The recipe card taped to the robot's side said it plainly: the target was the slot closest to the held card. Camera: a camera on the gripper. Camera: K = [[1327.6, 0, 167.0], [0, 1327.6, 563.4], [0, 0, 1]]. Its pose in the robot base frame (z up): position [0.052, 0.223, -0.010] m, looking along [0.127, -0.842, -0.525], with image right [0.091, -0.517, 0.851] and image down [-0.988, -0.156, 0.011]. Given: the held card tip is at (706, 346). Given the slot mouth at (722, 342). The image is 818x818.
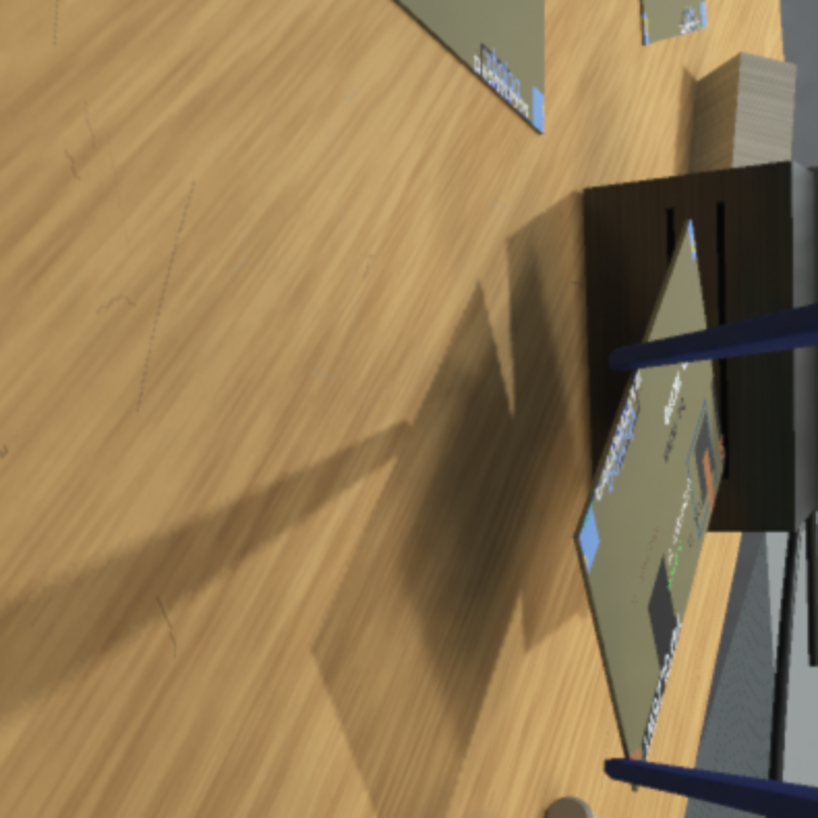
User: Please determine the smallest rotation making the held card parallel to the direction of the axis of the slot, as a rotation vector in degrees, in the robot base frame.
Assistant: [2, 1, -32]
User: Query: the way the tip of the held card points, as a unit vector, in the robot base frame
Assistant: [0.78, -0.63, 0.03]
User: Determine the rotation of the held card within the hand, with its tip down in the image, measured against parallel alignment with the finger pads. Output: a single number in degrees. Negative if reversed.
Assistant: -42.2
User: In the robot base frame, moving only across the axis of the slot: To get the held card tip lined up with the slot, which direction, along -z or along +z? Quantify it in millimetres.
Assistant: 0.1 mm +z
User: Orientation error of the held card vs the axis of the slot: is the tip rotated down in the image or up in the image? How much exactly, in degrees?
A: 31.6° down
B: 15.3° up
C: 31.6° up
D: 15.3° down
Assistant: C
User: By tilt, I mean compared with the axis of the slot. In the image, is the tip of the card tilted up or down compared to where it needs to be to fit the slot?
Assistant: up
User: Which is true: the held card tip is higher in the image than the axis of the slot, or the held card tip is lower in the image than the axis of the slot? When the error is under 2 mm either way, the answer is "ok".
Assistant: ok
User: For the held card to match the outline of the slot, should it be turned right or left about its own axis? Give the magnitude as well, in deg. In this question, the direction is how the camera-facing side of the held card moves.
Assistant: 0.0°
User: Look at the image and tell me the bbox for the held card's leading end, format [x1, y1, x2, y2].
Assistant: [686, 225, 724, 454]
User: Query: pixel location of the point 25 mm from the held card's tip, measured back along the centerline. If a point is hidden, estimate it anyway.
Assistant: (682, 427)
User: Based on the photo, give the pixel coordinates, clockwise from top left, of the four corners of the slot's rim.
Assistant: (716, 206), (724, 205), (729, 474), (721, 474)
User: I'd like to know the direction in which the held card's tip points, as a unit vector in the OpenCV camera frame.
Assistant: [0.42, -0.67, 0.61]
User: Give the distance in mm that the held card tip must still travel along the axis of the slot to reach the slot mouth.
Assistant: Can't tell exactly when looking along the axis: roughly 0 to 21 mm. A look from the side would settle it.
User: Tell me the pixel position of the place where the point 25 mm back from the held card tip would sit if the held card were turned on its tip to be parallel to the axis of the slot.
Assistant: (680, 352)
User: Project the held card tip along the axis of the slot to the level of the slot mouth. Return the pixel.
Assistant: (721, 343)
